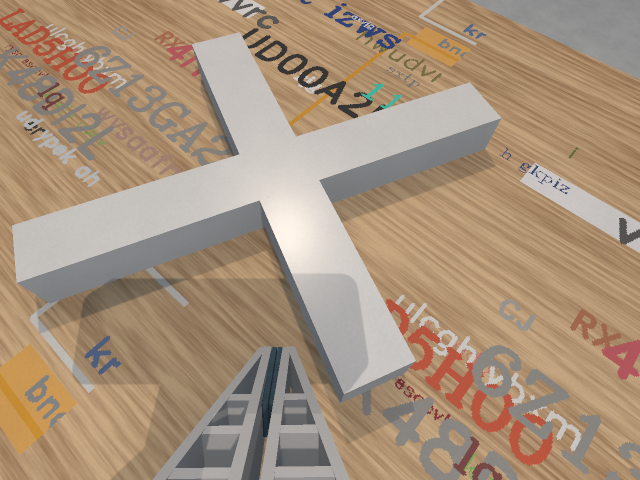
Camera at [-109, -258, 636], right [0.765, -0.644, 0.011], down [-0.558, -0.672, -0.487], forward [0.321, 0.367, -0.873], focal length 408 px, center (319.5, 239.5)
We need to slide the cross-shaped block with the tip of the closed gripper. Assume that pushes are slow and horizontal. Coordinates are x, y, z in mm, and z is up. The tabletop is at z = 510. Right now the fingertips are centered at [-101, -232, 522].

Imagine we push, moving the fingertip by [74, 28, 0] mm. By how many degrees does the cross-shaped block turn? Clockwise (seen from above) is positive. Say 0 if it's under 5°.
-40
